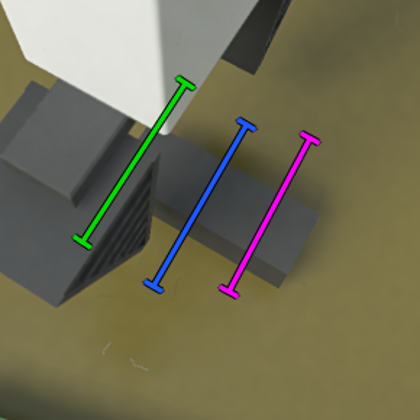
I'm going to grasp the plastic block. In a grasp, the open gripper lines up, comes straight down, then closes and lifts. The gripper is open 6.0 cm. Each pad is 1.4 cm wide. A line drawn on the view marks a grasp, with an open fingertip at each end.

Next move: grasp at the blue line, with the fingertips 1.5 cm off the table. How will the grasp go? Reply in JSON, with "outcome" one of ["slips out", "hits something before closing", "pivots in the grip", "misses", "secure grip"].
{"outcome": "secure grip"}
